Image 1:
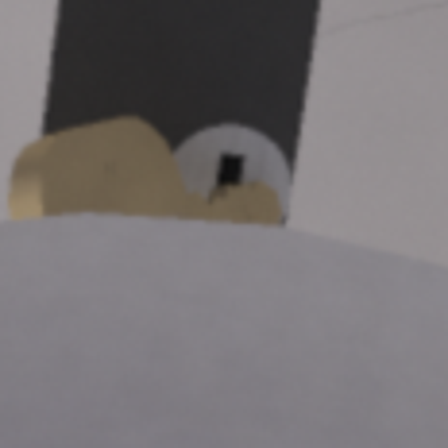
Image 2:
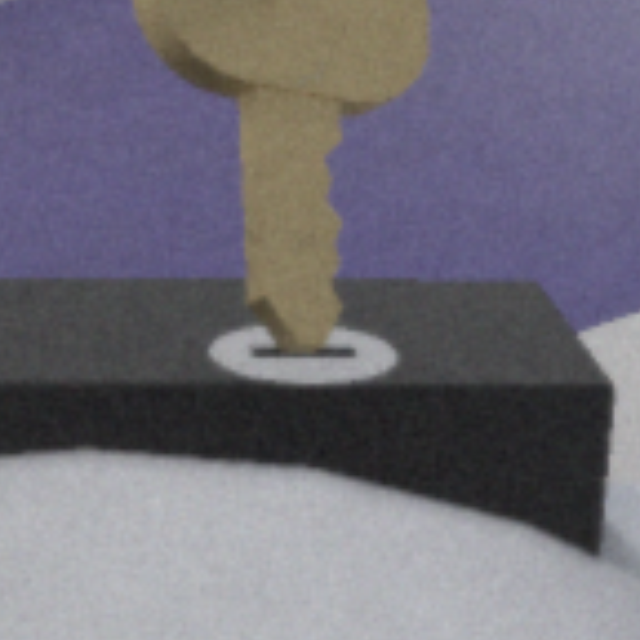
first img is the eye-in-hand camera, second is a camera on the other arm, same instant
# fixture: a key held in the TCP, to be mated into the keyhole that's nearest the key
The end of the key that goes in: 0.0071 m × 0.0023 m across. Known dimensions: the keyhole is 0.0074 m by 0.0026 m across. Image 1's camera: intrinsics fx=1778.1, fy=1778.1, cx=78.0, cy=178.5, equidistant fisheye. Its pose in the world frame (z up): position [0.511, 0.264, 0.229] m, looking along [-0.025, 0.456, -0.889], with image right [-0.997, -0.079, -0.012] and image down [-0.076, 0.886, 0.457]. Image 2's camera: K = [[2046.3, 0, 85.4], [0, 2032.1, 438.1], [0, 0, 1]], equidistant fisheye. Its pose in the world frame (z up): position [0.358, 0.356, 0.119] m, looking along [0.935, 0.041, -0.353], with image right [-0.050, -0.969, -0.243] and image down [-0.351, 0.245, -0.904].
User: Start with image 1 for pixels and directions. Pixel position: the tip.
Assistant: (269, 203)
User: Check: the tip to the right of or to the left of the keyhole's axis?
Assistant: right
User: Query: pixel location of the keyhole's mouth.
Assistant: (227, 188)
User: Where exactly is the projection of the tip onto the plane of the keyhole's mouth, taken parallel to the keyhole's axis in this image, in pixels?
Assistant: (267, 199)
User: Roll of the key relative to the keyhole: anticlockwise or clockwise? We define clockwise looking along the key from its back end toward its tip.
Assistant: anticlockwise
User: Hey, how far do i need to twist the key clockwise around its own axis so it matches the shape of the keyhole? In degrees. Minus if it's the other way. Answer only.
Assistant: 27
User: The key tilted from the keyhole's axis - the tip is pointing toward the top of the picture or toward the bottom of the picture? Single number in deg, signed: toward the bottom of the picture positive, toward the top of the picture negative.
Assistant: 3
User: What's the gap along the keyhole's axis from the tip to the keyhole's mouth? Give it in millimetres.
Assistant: 1.7 mm
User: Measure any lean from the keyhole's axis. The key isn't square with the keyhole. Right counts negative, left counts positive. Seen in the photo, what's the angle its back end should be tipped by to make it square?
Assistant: -33°
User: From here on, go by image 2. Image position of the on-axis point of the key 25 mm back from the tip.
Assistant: (284, 10)
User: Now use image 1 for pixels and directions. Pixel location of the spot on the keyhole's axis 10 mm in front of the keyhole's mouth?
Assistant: (236, 213)
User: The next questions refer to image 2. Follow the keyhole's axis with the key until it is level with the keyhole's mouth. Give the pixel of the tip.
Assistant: (302, 372)
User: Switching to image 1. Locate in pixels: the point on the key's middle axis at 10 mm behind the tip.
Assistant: (223, 219)
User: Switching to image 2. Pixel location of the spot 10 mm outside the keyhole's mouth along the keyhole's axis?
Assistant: (308, 214)
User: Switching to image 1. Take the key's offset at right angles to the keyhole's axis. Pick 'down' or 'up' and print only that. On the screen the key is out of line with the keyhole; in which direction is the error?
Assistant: down
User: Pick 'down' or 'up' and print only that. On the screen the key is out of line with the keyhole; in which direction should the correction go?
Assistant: up
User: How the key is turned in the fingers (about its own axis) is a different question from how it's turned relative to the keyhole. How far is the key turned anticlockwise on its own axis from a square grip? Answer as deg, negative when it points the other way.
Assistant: 17
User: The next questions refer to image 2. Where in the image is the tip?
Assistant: (303, 348)
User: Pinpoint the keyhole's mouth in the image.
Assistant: (303, 353)
